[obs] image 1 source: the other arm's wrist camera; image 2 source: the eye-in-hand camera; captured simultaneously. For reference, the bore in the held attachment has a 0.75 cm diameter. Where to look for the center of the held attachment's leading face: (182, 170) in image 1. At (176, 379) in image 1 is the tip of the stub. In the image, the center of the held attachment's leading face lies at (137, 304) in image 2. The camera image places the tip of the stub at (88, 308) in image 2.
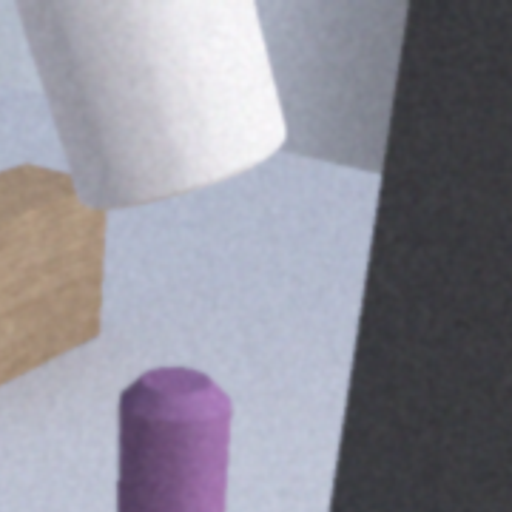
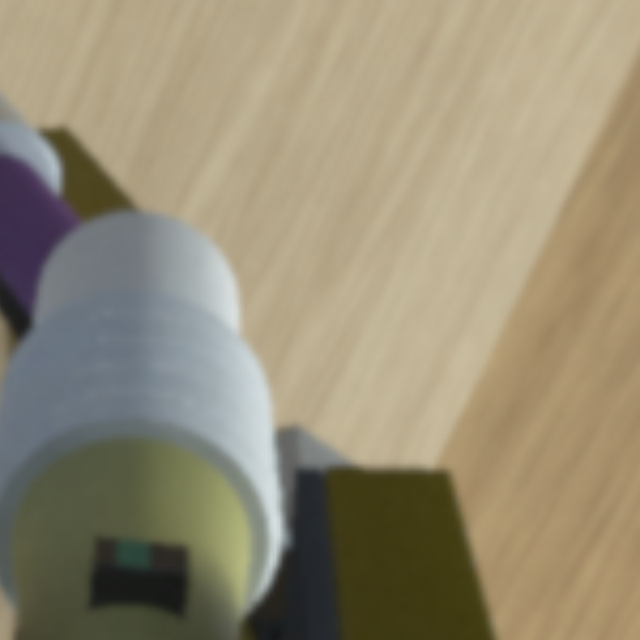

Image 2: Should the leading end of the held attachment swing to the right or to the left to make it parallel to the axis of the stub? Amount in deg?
left, 19.4°
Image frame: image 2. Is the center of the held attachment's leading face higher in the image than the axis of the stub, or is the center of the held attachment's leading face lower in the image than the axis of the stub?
higher
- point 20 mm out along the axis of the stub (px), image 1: (191, 23)
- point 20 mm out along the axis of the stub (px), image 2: (185, 429)
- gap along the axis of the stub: 11 mm
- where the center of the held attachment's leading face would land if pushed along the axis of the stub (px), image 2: (85, 242)
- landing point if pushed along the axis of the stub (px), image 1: (175, 351)
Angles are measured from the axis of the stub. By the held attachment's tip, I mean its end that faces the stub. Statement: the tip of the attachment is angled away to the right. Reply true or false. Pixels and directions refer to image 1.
true
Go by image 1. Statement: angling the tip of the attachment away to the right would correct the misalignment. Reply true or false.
false
